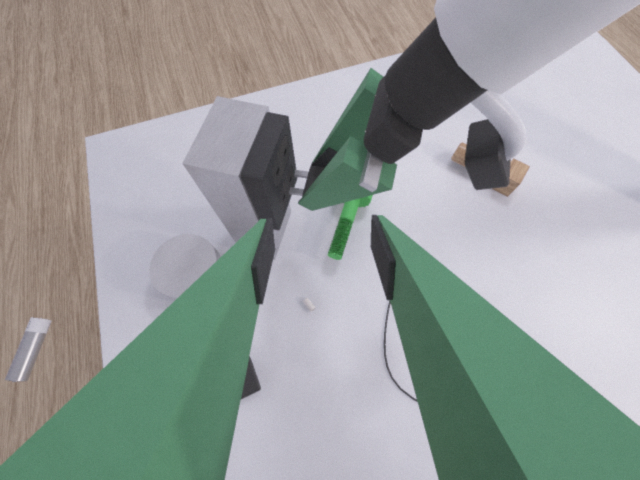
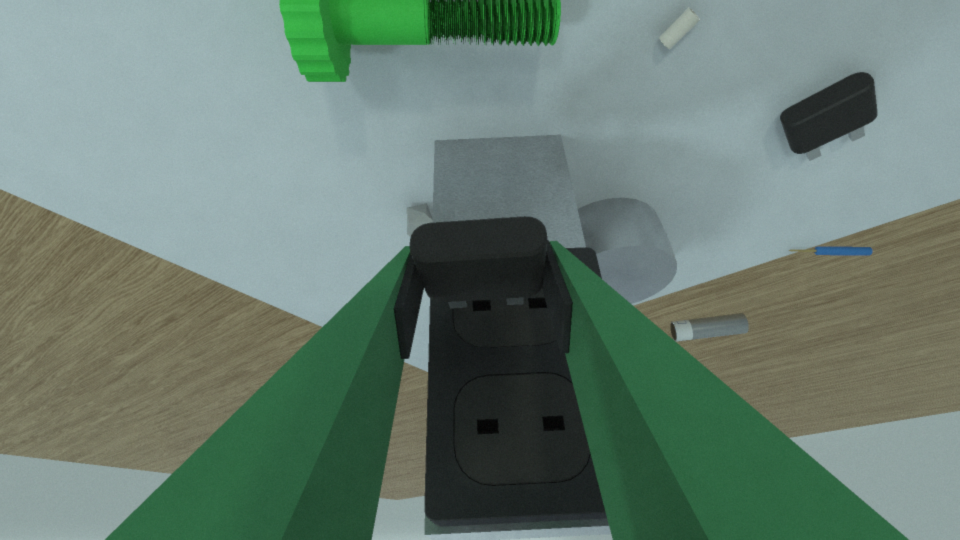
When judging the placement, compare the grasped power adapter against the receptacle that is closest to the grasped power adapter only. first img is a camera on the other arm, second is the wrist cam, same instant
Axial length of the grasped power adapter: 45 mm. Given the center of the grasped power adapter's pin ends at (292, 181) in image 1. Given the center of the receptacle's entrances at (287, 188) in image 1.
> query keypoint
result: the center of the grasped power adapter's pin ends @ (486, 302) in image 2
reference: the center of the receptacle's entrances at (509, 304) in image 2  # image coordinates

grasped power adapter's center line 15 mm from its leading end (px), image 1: (306, 183)
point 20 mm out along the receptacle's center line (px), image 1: (305, 192)
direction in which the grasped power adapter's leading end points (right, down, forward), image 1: [-0.97, -0.16, 0.16]
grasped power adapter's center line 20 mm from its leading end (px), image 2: (483, 277)
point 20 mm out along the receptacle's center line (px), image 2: (511, 276)
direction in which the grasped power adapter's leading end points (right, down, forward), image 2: [0.07, 0.50, 0.86]
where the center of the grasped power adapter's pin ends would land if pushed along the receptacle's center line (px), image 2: (486, 305)
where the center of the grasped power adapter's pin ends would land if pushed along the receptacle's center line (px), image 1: (289, 181)
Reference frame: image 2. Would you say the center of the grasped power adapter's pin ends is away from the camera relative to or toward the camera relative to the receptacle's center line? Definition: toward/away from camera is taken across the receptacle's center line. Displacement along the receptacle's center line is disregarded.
toward
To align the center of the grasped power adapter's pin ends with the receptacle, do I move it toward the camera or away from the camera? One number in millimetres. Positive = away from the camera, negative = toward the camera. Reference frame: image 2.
0.9
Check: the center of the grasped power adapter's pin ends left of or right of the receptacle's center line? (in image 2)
left
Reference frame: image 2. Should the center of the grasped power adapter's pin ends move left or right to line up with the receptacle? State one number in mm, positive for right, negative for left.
9.0
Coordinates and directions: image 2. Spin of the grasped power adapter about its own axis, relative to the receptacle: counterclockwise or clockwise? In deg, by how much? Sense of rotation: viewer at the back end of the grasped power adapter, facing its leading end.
1 degree clockwise
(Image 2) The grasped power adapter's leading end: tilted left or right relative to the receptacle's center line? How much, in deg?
3 degrees right
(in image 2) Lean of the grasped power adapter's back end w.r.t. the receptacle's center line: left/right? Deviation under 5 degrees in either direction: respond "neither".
neither
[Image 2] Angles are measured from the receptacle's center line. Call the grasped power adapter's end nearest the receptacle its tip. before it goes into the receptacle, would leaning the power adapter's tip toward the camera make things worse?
no
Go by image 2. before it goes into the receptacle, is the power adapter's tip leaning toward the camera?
no
